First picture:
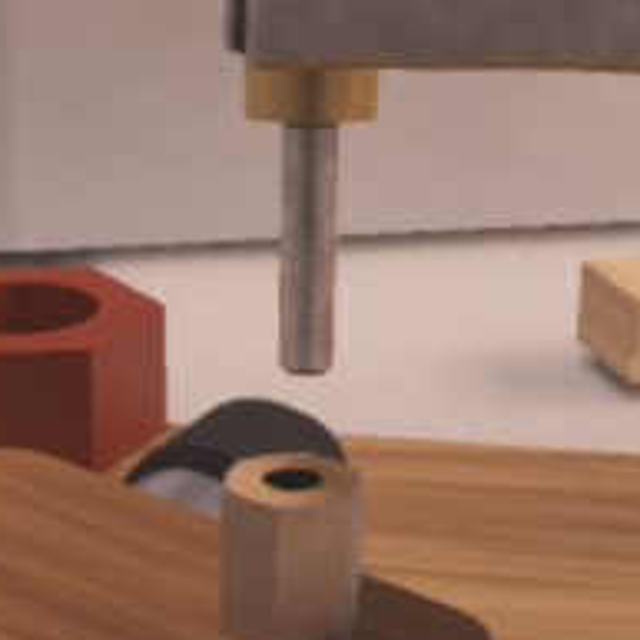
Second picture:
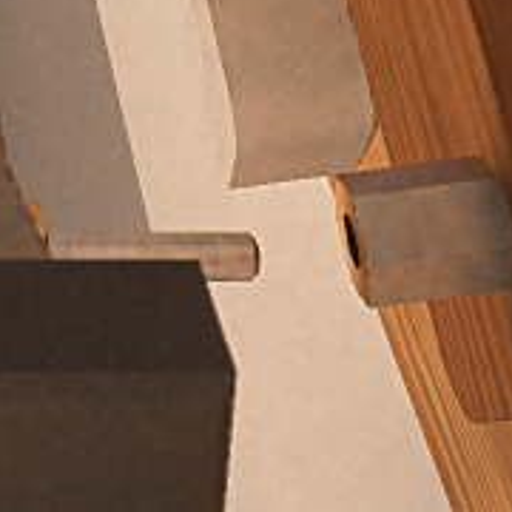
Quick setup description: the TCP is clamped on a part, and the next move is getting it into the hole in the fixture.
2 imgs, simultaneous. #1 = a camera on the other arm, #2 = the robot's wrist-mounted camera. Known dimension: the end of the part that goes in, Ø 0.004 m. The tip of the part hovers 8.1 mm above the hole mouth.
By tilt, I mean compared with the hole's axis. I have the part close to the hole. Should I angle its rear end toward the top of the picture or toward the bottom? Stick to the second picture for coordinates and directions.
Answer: Bottom
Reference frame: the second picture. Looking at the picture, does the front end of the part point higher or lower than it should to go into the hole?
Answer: lower
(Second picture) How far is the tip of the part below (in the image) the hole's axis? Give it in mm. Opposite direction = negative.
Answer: 0.2
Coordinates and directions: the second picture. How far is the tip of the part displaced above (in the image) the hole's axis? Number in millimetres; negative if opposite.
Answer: -0.2
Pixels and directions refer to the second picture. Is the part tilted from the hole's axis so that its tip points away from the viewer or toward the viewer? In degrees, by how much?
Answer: 6.9° away
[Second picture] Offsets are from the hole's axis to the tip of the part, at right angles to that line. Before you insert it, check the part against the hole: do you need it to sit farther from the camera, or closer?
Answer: Farther
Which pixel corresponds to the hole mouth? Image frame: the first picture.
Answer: (292, 479)
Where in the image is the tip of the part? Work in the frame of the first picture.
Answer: (305, 373)
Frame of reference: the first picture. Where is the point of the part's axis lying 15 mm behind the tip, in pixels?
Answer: (309, 162)
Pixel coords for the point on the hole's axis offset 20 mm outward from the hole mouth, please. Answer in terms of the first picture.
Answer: (297, 214)
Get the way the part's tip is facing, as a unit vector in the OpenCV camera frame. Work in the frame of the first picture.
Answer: [0.00, 0.97, 0.26]
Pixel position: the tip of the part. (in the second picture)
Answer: (255, 256)
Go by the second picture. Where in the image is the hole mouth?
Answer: (352, 240)
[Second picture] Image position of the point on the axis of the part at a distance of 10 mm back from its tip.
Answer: (135, 256)
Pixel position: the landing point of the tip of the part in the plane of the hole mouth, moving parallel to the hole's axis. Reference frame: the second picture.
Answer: (354, 243)
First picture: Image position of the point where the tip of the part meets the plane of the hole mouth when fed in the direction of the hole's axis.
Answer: (303, 477)
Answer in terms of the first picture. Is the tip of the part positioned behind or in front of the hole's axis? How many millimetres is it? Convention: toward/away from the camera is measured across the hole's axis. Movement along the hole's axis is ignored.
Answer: 0.4 mm behind
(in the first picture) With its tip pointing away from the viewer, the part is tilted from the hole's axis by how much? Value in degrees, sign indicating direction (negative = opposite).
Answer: -10.0
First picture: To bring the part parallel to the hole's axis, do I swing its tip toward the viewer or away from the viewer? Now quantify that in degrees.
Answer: 10.0° away
